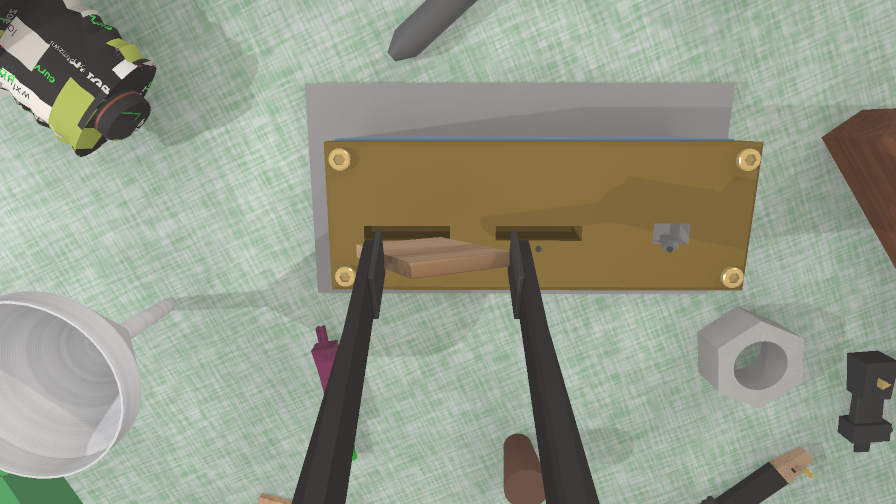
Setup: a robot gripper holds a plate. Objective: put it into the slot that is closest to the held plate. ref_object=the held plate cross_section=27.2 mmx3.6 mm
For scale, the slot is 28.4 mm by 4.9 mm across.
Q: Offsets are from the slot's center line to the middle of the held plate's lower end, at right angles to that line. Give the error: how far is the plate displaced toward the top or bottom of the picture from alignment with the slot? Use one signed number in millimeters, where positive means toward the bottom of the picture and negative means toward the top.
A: +0.6 mm
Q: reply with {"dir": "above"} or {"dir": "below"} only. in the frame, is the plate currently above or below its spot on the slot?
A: {"dir": "below"}
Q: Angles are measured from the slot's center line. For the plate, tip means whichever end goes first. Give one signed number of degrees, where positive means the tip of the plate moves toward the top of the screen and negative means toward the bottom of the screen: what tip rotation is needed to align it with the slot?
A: 5
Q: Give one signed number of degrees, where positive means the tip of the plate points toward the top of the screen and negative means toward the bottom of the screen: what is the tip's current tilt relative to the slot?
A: -5
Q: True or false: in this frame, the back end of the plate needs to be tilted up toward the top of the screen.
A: False
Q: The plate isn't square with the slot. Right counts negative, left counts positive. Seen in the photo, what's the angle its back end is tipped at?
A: -29°
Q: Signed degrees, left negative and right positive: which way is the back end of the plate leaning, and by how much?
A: +29°
